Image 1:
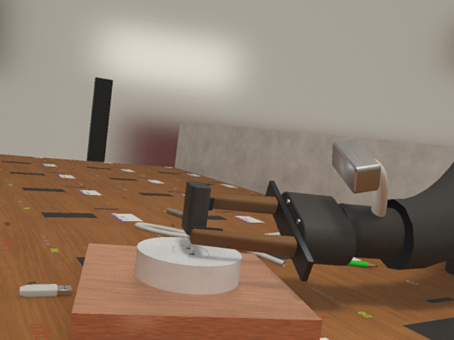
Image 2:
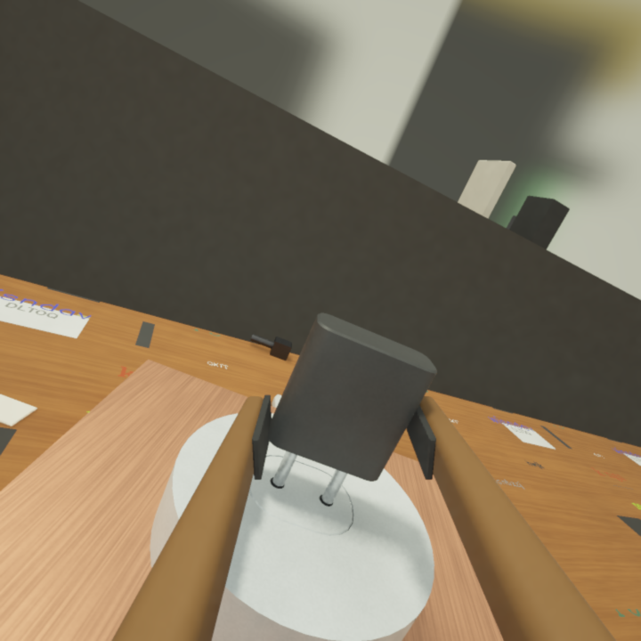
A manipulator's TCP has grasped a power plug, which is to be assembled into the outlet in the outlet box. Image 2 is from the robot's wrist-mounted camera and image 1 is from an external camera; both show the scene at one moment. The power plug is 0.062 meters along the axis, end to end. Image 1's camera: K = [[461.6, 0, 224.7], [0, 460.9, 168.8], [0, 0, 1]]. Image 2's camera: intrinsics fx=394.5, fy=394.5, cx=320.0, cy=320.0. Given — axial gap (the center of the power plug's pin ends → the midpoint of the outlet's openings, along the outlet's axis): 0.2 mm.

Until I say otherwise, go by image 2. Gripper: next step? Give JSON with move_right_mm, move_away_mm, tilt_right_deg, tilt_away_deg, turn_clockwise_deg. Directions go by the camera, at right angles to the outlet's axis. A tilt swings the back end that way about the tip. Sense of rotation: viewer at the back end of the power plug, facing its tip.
{"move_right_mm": -0.2, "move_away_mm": -0.1, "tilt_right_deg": 0, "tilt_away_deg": 0, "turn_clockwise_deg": 0}
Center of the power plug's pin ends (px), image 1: [190, 250]
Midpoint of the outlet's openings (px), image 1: [190, 251]
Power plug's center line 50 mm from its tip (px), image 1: [196, 197]
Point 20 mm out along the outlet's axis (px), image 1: [193, 229]
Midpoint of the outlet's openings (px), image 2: [301, 491]
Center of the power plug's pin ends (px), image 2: [302, 491]
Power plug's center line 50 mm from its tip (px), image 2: [361, 373]
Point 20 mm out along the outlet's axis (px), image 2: [323, 447]
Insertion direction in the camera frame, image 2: [-0.39, 0.88, 0.26]
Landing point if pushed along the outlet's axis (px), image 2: [302, 491]
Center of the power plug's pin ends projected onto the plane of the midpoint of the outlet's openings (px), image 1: [190, 251]
